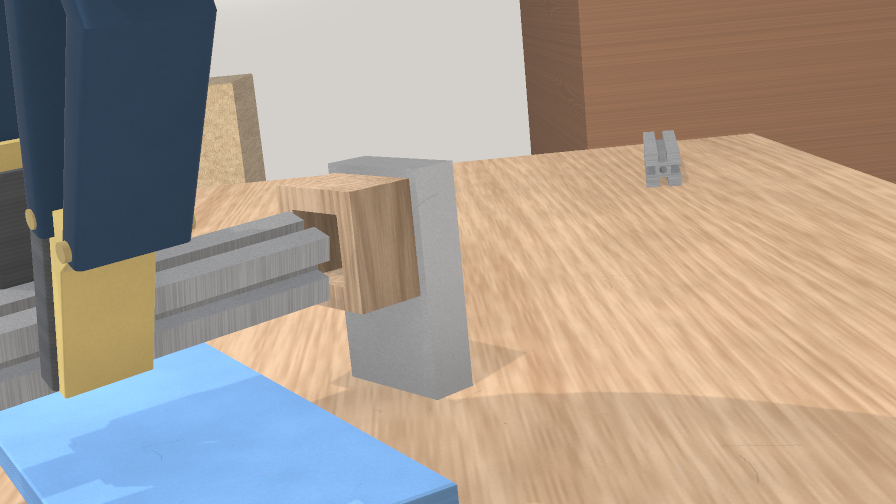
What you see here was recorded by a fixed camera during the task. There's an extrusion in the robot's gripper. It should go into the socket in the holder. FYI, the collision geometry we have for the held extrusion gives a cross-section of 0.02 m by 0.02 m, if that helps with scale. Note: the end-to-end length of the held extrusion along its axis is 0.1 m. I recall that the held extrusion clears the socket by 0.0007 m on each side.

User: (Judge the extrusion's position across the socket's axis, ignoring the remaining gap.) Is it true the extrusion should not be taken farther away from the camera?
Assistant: No

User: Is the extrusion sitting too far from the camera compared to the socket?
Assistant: No

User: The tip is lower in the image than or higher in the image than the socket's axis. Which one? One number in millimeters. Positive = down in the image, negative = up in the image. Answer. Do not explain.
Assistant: 1.3

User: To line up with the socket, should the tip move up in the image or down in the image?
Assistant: Up

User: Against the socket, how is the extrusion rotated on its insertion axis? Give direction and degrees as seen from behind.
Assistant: Clockwise 16°

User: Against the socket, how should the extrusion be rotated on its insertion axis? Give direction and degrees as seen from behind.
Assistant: Anticlockwise 16°

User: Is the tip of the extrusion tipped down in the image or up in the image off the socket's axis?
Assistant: Up

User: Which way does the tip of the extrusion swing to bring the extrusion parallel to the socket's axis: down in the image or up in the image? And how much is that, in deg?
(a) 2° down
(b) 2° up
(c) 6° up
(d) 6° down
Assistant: a

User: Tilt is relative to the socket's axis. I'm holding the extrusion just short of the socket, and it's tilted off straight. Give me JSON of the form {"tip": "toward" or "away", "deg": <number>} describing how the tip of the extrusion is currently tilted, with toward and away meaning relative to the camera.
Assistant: {"tip": "toward", "deg": 4}

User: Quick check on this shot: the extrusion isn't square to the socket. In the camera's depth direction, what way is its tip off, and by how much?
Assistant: Toward the camera, 4°

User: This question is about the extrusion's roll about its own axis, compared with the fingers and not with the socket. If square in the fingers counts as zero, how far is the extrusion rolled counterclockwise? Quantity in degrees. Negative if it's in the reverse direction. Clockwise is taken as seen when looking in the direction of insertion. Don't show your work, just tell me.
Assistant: 6

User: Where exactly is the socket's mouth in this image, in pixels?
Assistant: [318, 248]

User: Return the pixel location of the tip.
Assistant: [309, 255]

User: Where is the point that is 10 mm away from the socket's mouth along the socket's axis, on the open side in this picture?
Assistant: [290, 255]

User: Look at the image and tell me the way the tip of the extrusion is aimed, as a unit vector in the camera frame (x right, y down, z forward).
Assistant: [0.76, -0.25, 0.60]

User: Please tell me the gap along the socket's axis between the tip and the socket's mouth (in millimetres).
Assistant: 7.7

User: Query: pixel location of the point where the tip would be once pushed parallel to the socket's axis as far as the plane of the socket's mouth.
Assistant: [330, 249]

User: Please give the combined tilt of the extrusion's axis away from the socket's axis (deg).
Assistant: 5
